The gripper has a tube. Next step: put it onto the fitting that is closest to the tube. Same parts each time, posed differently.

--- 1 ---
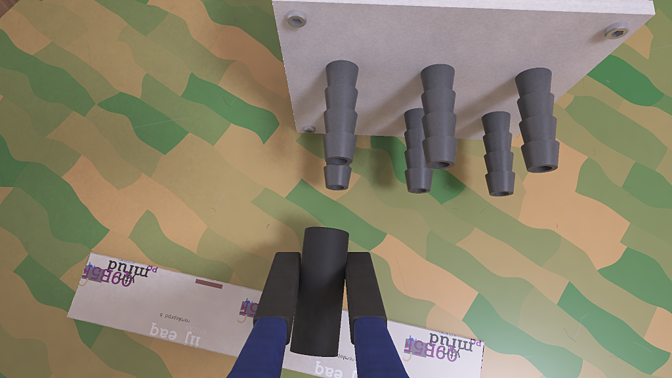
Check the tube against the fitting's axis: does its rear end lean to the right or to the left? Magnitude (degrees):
4° left

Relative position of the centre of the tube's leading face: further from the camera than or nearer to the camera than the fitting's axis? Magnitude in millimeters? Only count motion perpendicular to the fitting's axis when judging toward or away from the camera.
1 mm nearer

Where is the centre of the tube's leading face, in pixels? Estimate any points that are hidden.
(327, 231)

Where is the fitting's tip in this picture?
(336, 187)

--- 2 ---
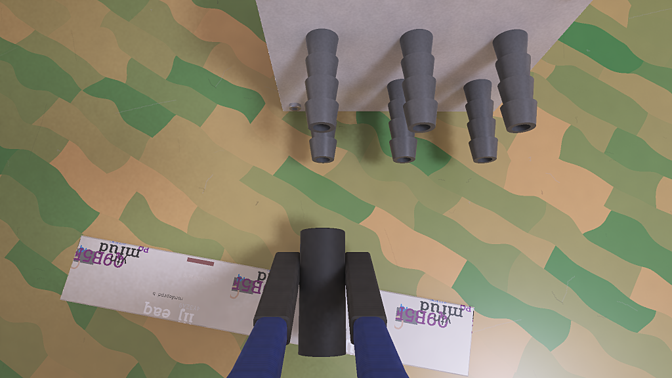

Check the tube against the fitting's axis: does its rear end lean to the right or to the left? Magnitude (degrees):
0°

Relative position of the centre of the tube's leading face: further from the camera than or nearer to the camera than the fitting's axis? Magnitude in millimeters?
0 mm

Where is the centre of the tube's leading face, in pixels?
(322, 231)

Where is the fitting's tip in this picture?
(323, 159)

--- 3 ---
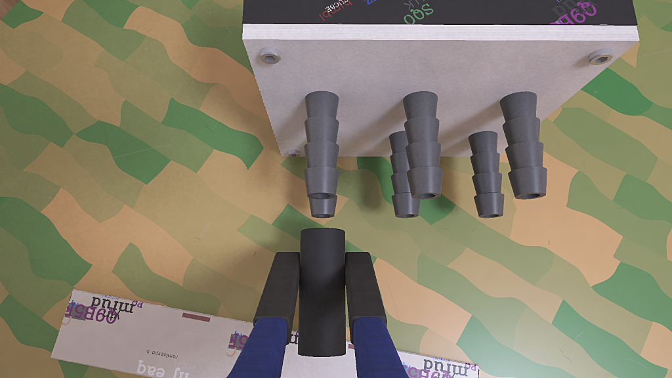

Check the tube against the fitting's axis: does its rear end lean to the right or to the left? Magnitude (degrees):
0°

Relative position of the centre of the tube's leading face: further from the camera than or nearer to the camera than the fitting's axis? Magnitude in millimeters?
0 mm

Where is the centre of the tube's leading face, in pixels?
(322, 231)

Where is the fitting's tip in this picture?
(322, 216)

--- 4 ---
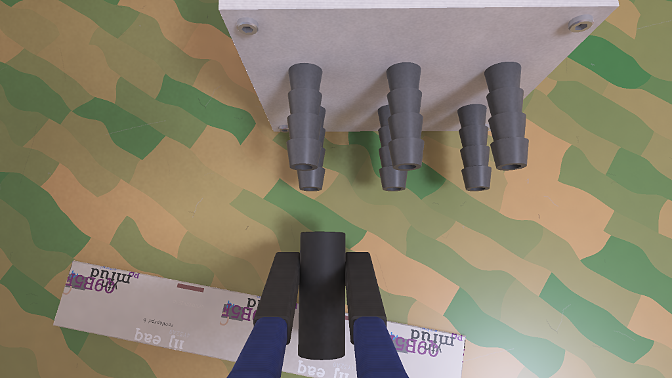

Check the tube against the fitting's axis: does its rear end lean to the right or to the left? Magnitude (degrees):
0°

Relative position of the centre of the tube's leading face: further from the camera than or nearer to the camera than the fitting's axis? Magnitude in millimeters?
1 mm nearer

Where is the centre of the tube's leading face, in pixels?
(322, 232)

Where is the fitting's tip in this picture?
(310, 189)
